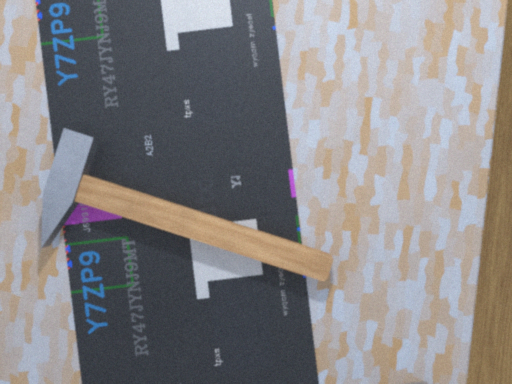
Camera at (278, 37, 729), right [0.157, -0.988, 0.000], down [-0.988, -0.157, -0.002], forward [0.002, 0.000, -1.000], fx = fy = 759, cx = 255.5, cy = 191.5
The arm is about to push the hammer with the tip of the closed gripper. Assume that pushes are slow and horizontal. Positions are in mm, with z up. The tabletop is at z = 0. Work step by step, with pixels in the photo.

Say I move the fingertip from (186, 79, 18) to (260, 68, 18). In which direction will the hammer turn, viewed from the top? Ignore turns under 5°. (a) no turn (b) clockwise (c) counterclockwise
Center of mass: (85, 185)
Path: (196, 282) to (221, 206)
Looking along the push, its line passes 128 mm right of the center of mass.
Pushing on the right turns it counterclockwise.
Answer: c
